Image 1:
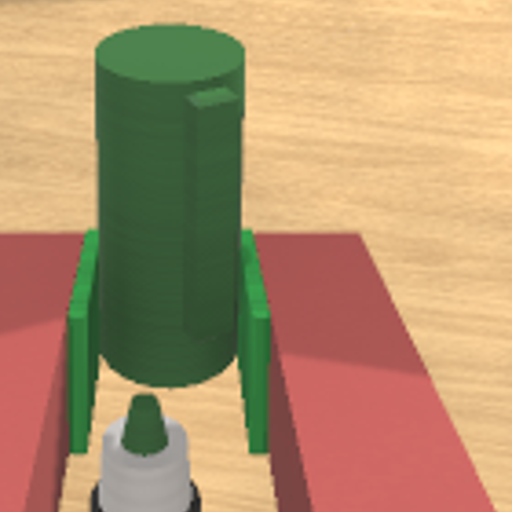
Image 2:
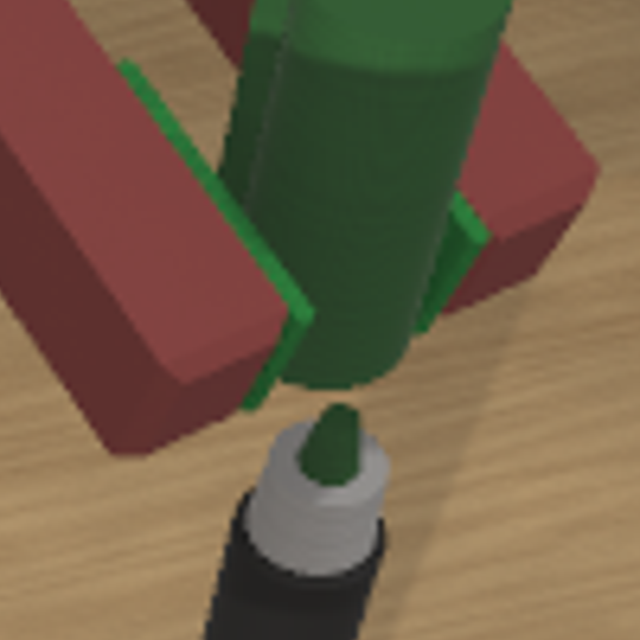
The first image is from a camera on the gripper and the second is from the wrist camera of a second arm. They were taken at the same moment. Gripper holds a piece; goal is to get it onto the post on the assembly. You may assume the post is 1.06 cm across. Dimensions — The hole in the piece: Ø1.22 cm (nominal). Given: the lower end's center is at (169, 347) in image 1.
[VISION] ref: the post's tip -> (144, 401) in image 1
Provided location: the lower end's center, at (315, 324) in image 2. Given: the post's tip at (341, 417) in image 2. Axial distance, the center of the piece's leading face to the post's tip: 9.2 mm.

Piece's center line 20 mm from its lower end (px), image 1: (169, 179)
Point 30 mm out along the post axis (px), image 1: (143, 159)
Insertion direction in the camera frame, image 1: [-0.01, 0.93, 0.38]
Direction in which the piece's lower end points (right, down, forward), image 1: [-0.01, 0.93, 0.38]
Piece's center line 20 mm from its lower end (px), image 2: (367, 126)
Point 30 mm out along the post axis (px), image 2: (424, 128)
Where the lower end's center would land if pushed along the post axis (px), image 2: (293, 407)
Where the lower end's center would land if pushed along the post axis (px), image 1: (168, 418)
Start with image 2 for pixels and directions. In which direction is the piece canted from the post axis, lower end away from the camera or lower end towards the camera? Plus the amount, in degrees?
0°
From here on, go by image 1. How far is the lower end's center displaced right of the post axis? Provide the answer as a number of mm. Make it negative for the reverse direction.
3
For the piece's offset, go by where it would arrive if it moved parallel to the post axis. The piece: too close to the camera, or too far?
Too close
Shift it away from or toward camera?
Away
